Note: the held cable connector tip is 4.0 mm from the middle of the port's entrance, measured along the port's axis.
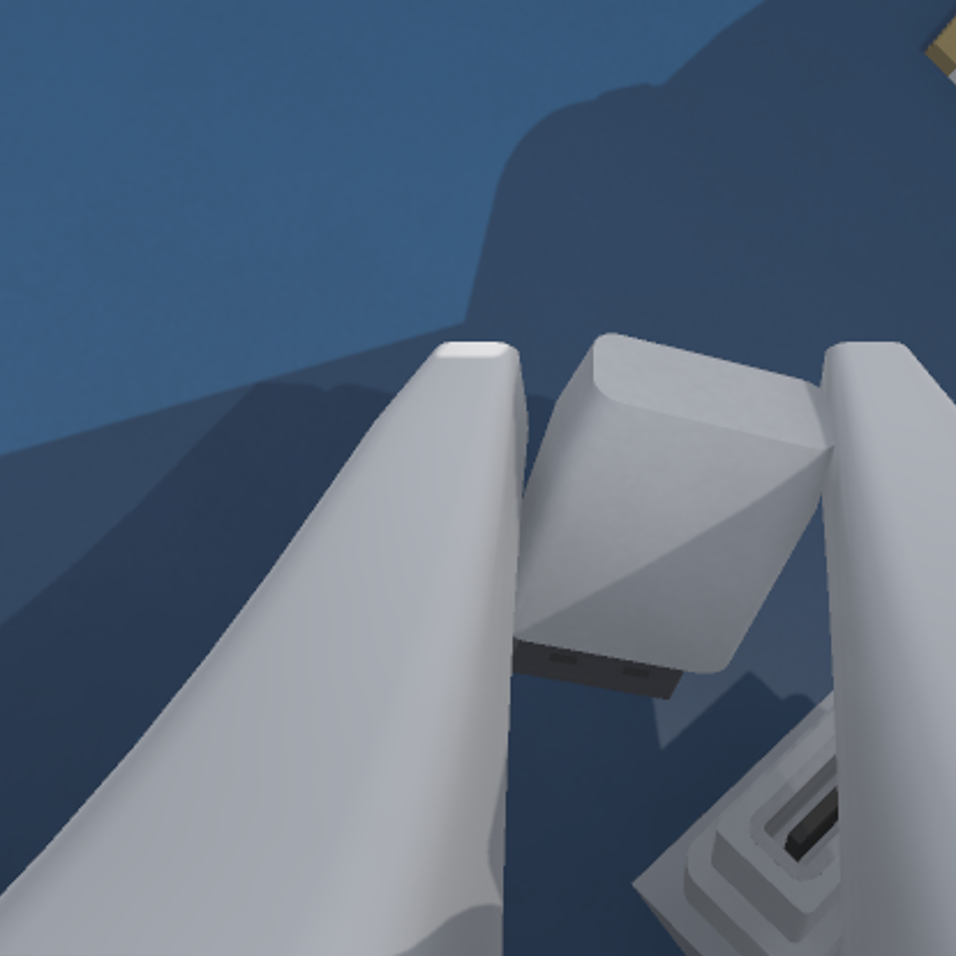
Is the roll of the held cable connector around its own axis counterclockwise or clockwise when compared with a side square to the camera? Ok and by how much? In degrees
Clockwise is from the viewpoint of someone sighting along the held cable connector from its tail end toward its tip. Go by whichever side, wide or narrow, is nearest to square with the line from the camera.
18° counterclockwise
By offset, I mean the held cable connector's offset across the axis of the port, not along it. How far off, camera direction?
4.8 mm too far from the camera.
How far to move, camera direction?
4.8 mm toward the camera.
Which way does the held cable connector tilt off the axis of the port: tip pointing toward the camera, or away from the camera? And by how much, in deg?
13° toward
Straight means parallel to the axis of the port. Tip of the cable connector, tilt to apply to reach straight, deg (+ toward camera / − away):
-13°
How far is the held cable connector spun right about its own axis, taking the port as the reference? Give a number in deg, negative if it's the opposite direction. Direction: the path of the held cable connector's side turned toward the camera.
-45
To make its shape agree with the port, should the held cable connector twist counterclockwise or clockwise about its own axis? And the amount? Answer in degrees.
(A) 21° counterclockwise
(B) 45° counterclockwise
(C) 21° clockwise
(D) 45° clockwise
B
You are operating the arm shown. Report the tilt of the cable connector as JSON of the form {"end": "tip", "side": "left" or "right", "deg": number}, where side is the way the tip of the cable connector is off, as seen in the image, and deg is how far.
{"end": "tip", "side": "left", "deg": 14}
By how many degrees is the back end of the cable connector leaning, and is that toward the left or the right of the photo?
14°, toward the right.
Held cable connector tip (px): (590, 668)
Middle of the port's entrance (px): (839, 789)
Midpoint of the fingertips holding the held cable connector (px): (671, 386)
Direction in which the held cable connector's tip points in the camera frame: [-0.32, 0.70, 0.64]
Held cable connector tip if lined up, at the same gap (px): (847, 768)
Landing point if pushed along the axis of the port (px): (590, 691)
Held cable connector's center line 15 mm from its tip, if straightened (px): (589, 566)
